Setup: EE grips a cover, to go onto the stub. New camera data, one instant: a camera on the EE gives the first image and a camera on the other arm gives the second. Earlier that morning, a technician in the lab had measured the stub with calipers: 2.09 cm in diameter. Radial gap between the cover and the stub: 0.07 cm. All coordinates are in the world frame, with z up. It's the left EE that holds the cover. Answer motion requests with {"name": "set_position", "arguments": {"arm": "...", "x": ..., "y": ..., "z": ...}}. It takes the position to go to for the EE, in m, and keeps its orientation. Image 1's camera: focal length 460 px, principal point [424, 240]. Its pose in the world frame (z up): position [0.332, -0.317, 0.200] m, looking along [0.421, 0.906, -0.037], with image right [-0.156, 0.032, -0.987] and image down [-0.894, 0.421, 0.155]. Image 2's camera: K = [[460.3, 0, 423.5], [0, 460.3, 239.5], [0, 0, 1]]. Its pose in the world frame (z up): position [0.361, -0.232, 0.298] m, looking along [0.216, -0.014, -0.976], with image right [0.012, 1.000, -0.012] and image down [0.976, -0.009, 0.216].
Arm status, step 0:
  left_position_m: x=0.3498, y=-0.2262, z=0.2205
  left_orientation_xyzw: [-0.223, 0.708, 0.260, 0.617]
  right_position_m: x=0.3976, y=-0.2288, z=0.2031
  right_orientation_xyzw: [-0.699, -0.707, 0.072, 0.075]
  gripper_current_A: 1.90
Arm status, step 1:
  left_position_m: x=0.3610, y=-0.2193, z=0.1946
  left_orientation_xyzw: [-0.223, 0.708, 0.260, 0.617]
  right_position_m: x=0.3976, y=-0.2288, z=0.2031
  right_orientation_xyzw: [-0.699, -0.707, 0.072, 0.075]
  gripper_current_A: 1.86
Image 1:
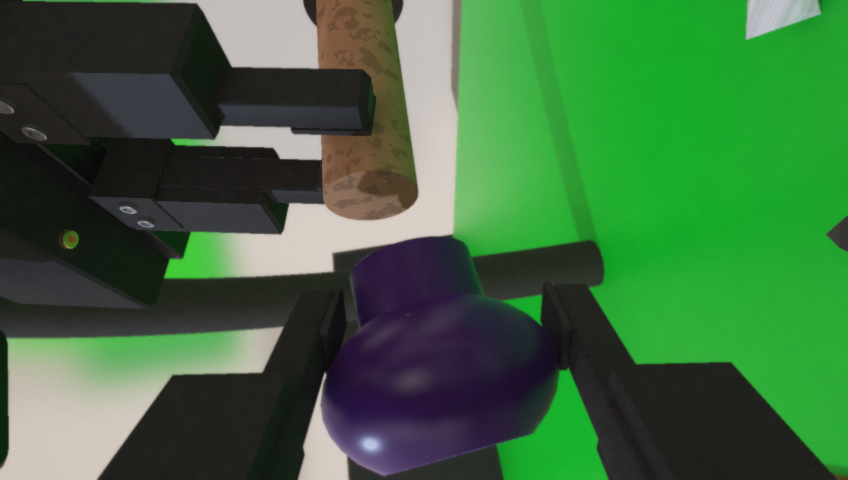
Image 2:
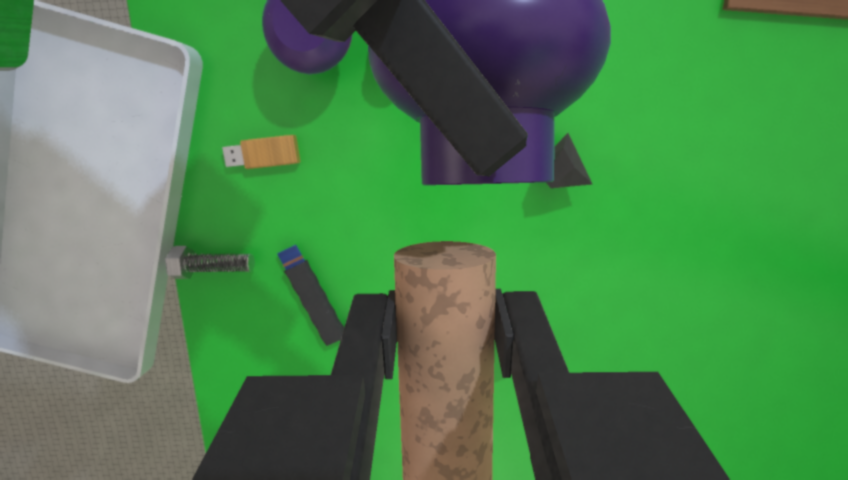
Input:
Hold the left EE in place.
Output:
{"name": "set_position", "arguments": {"arm": "left", "x": 0.3610, "y": -0.2193, "z": 0.1946}}
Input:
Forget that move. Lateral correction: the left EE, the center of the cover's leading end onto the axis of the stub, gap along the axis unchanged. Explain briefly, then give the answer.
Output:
Now at x=0.3610, y=-0.2193, z=0.1946
Move by x=0.0003, y=-0.0092, z=0.0064
x: 0.3610 + 0.0003 = 0.3613
y: -0.2193 - 0.0092 = -0.2285
z: 0.1946 + 0.0064 = 0.2010
Final answer: {"name": "set_position", "arguments": {"arm": "left", "x": 0.3613, "y": -0.2285, "z": 0.2010}}
